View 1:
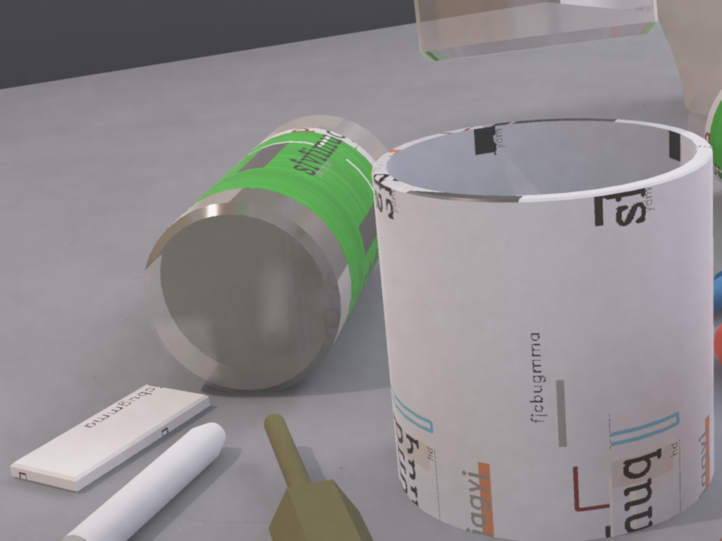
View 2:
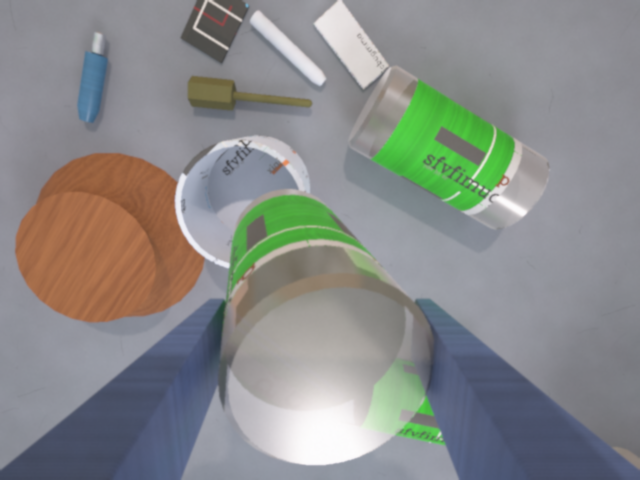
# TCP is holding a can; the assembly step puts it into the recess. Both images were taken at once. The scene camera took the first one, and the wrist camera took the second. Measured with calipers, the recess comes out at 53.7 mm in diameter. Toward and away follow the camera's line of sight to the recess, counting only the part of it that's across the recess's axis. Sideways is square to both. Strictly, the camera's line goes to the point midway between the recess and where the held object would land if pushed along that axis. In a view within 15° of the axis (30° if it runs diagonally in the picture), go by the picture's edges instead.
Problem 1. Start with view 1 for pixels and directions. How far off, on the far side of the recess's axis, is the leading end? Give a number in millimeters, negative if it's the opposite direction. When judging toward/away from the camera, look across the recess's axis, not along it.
23.5

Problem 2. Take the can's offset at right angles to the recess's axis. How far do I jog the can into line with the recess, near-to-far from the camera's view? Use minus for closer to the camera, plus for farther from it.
-23.5 mm

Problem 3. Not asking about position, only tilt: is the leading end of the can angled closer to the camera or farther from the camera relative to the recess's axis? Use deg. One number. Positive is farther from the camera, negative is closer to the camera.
-9

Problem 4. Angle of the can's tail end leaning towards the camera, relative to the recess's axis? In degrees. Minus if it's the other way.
-9

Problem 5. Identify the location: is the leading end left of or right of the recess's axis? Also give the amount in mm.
right, 0.9 mm

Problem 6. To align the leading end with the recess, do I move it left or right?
left

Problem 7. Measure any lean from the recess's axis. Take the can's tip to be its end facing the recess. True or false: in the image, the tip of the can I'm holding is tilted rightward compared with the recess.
True

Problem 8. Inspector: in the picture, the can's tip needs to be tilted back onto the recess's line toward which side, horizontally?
Left

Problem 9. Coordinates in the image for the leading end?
[538, 48]

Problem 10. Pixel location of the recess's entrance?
[538, 154]

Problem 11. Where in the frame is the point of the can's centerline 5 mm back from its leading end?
[535, 21]

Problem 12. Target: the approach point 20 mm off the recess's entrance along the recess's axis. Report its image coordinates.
[533, 39]

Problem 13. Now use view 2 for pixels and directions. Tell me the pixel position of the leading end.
[287, 241]

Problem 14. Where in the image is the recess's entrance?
[241, 208]

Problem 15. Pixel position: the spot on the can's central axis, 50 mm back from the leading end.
[303, 291]

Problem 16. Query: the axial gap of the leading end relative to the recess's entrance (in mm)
14.8 mm

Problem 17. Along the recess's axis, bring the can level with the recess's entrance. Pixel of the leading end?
[289, 232]

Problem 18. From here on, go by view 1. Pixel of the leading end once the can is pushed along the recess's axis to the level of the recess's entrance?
[542, 125]
